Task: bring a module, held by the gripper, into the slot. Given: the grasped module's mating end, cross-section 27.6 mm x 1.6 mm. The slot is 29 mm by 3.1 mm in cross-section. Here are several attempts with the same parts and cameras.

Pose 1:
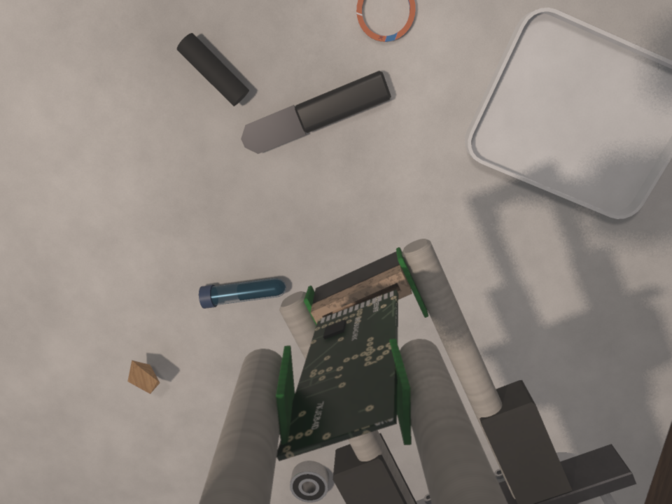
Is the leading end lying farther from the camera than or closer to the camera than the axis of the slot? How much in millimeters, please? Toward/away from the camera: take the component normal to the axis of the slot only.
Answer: 5.1 mm closer

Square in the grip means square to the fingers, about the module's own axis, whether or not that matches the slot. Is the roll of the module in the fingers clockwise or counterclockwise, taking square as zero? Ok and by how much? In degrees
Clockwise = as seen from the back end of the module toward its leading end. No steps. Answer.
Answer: 22 deg counterclockwise

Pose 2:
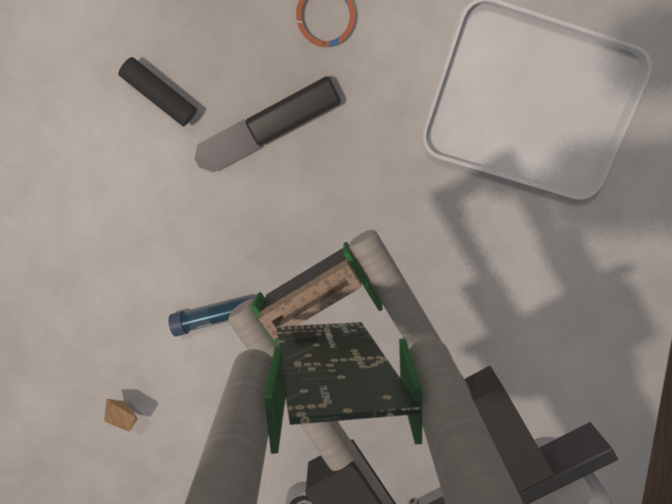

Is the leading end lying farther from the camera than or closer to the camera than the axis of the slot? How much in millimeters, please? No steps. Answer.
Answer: 5.2 mm farther

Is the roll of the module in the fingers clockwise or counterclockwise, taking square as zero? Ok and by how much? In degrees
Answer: 3 deg clockwise

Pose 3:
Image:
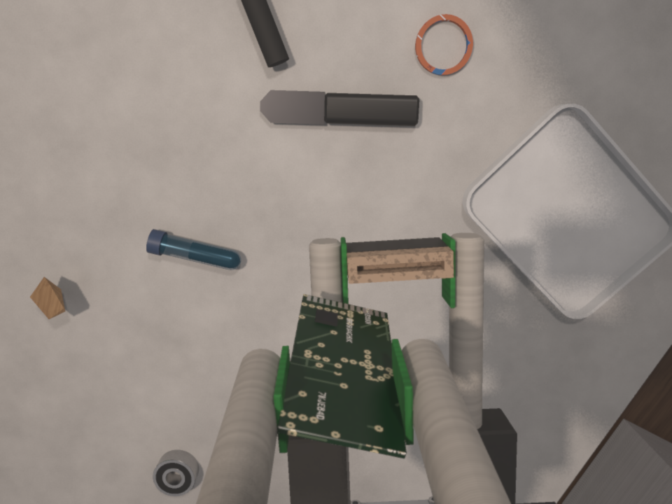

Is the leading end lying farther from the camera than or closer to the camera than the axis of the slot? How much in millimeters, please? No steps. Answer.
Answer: 4.5 mm farther

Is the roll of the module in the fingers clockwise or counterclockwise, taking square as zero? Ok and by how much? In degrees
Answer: 17 deg clockwise

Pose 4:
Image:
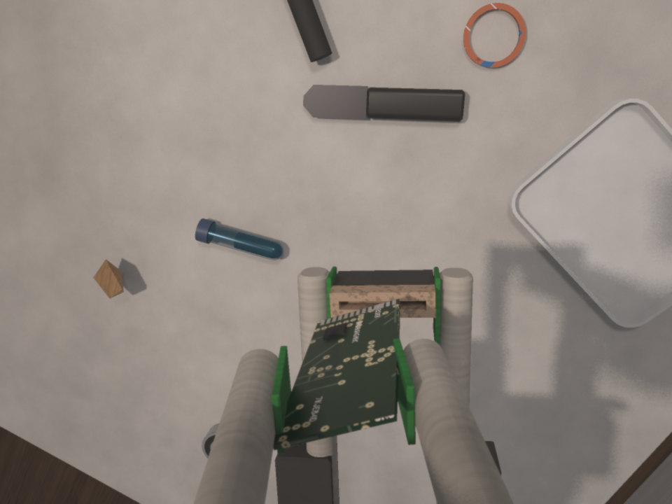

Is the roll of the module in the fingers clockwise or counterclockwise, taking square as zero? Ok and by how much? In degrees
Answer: 17 deg counterclockwise

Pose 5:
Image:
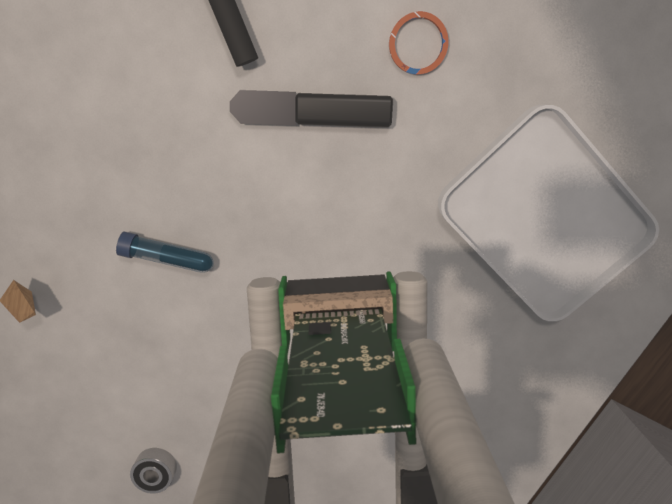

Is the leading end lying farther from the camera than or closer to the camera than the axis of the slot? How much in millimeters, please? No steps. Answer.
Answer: 0.0 mm

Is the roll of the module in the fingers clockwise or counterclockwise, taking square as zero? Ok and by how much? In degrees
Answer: 0 deg

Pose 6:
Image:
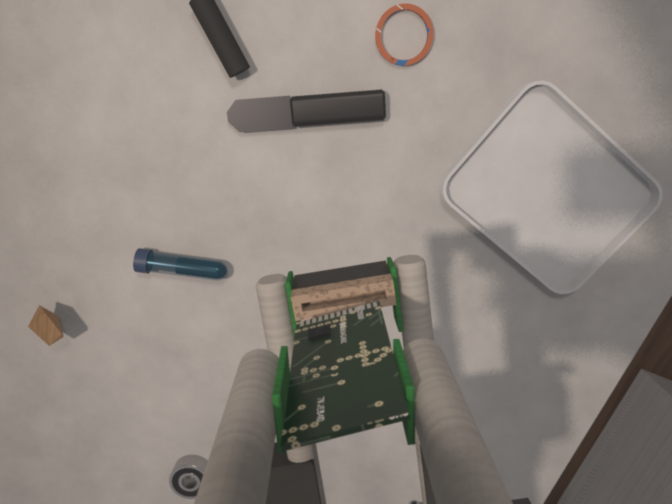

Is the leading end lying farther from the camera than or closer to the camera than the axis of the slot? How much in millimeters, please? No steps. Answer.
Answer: 0.3 mm farther

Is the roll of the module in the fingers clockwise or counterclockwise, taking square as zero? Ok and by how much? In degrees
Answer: 12 deg counterclockwise
